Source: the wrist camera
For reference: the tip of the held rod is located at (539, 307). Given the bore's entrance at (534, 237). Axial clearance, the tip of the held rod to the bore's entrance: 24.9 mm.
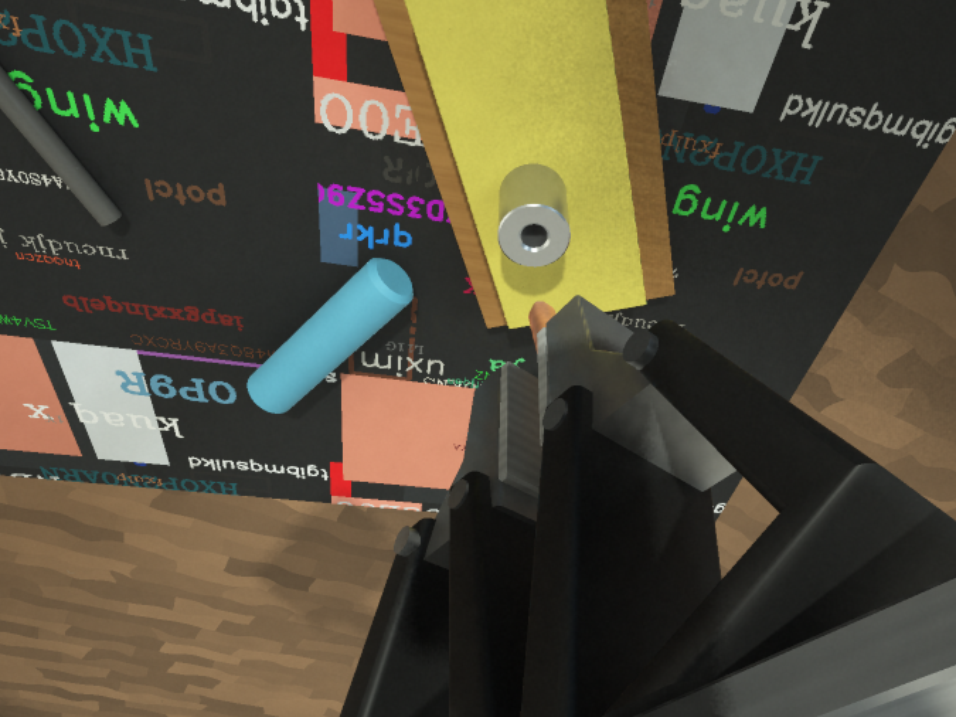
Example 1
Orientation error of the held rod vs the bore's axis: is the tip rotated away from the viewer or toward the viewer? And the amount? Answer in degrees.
7 degrees away
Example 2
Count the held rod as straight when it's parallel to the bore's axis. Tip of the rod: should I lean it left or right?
Right.
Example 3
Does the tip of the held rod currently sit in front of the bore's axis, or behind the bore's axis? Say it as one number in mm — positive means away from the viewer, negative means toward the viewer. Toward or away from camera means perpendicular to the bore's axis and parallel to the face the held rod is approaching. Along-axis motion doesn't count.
0.7
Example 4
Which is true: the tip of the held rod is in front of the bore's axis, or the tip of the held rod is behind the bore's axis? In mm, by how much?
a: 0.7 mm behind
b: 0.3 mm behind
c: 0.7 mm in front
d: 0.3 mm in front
a
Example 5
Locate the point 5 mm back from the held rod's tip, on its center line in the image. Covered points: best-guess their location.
(543, 320)
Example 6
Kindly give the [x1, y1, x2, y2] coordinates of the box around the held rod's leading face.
[532, 300, 547, 314]
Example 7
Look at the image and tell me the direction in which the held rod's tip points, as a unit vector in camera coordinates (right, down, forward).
[-0.15, -0.59, 0.79]
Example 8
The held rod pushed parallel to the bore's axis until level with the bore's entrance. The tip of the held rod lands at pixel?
(537, 240)
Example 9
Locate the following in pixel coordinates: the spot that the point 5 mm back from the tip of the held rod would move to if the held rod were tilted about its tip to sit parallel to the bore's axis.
(540, 323)
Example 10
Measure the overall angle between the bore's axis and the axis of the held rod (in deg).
10
